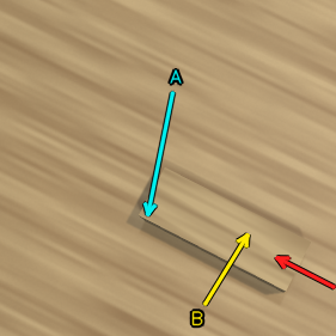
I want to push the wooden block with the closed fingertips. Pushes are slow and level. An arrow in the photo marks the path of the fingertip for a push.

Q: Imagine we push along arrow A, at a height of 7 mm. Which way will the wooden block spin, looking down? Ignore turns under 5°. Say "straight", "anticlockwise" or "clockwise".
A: anticlockwise
